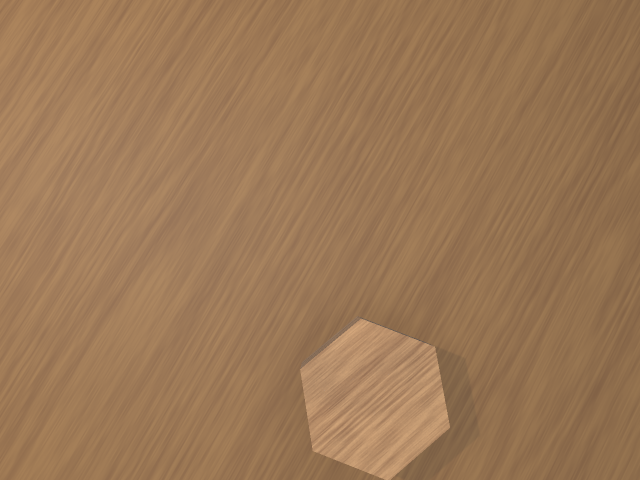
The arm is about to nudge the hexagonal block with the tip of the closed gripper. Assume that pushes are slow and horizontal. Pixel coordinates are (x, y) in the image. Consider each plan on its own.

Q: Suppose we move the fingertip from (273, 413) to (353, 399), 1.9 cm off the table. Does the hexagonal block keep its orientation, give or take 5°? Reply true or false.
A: true

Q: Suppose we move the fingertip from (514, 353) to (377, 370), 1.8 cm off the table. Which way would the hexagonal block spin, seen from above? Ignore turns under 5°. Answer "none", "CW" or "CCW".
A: CCW

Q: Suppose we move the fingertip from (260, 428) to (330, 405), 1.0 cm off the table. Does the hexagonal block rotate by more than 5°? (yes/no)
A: no

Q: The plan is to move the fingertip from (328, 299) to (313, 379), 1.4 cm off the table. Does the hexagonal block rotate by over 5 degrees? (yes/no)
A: yes

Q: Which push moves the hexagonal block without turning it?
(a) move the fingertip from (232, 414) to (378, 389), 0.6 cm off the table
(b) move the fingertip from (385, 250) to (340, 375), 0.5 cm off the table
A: (a)

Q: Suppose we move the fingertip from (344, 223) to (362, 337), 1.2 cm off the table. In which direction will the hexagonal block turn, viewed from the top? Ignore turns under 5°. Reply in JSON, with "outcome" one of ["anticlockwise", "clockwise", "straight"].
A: {"outcome": "straight"}
